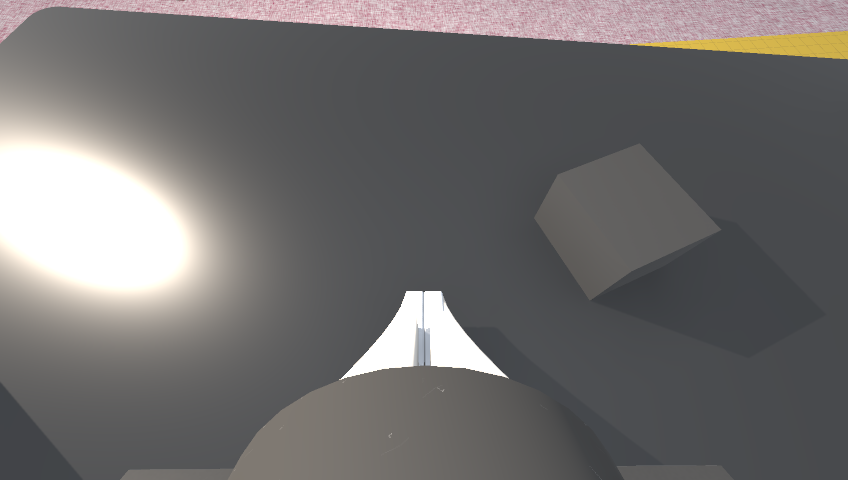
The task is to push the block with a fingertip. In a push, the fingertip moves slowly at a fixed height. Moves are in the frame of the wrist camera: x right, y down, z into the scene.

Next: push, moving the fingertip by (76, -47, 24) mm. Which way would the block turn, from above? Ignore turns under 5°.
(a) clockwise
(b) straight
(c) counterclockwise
a
